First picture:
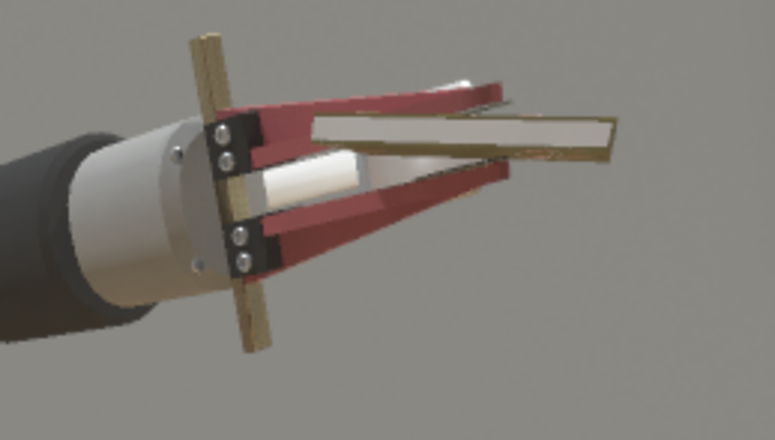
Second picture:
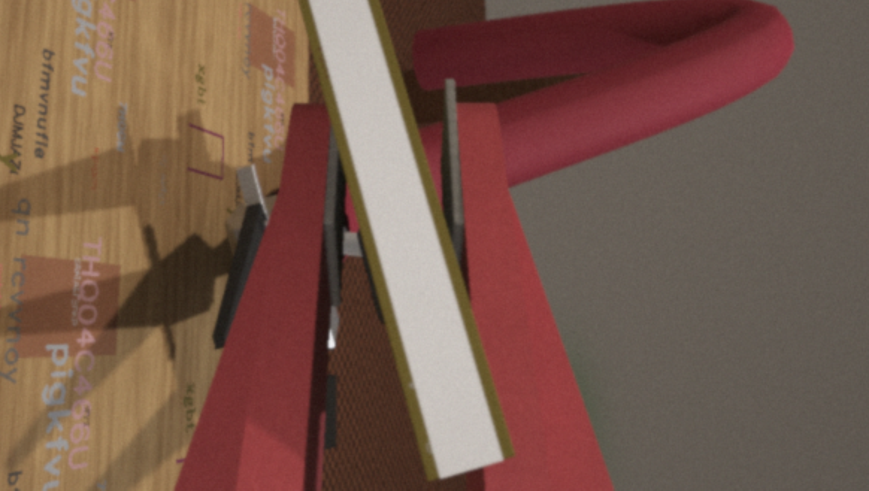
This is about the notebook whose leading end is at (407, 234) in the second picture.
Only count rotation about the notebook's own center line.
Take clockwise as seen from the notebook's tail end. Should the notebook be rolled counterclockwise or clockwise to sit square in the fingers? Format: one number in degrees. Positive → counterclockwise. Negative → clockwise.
-16
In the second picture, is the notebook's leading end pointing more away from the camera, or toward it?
away
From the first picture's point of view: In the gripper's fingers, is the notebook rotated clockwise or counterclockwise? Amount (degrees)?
16 degrees clockwise
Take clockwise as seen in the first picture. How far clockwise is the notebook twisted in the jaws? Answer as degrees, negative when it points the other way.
16
